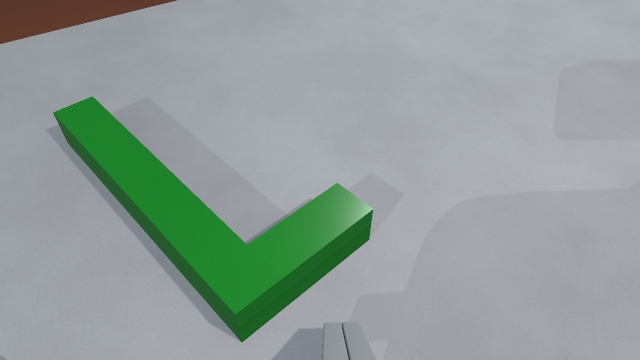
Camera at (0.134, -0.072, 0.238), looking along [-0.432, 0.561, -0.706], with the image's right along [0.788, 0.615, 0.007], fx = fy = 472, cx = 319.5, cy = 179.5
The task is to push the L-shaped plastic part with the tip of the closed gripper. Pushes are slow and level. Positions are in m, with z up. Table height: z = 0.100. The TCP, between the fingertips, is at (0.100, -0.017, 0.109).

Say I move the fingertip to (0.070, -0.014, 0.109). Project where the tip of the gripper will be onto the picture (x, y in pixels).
(269, 275)

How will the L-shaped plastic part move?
It slides along with almost no turn.

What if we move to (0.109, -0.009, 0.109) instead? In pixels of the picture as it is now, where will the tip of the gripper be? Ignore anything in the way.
(382, 335)

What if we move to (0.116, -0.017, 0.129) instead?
(398, 339)

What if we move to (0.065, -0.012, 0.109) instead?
(262, 265)
